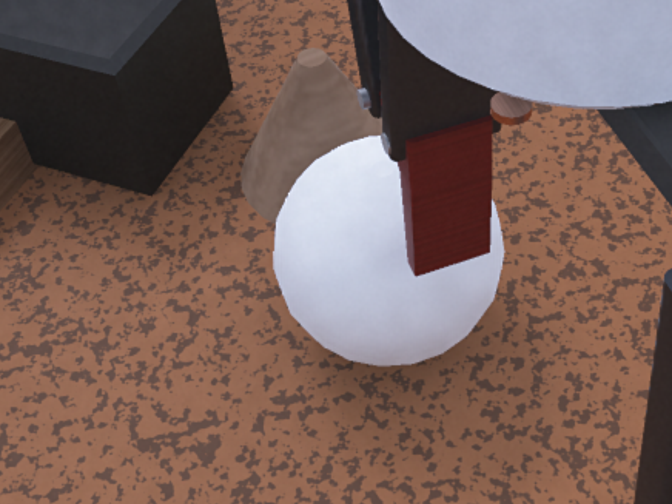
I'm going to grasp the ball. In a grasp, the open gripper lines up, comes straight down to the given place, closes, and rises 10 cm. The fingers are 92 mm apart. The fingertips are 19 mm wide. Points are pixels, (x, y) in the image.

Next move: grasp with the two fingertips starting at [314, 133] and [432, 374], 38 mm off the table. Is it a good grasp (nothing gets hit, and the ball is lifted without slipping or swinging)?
Yes.
